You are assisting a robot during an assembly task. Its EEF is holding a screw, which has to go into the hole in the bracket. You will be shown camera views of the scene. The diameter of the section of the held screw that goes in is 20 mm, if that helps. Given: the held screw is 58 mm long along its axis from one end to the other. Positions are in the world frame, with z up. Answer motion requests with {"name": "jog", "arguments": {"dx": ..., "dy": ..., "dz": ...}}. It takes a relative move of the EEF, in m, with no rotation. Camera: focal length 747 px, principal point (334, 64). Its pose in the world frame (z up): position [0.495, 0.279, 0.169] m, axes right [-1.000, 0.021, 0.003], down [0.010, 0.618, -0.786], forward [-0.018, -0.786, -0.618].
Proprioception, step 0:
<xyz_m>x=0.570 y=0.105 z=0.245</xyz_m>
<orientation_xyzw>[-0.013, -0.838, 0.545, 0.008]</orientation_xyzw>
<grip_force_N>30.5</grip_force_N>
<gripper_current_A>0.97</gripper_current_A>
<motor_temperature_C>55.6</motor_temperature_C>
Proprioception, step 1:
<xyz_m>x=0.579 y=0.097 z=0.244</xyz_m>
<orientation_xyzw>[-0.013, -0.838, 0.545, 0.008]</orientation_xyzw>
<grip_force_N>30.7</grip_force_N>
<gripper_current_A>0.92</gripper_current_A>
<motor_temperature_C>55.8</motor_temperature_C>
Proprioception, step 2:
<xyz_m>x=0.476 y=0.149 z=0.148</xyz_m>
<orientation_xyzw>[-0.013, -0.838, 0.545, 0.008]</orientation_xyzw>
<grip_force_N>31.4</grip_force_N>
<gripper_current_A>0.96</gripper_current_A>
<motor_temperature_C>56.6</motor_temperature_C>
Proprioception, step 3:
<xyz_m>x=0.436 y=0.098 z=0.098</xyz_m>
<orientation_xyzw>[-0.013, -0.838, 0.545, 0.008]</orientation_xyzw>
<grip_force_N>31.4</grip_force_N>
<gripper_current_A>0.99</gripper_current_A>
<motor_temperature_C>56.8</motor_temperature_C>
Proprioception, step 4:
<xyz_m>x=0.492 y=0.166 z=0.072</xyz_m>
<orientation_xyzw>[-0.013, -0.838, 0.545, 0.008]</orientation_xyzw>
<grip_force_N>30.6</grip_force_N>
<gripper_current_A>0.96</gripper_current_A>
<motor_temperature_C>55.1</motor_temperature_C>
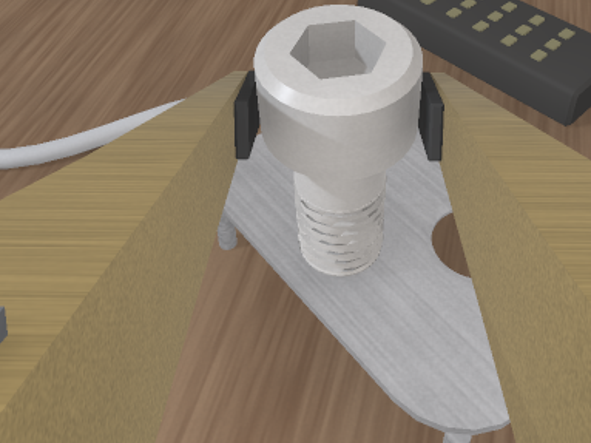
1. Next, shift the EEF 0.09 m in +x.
{"name": "jog", "arguments": {"dx": 0.090, "dy": 0.000, "dz": 0.000}}

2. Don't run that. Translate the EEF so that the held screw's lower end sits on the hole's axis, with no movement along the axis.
{"name": "jog", "arguments": {"dx": -0.032, "dy": -0.002, "dz": 0.000}}

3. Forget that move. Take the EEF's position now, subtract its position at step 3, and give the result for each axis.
x=0.056 y=0.068 z=-0.026
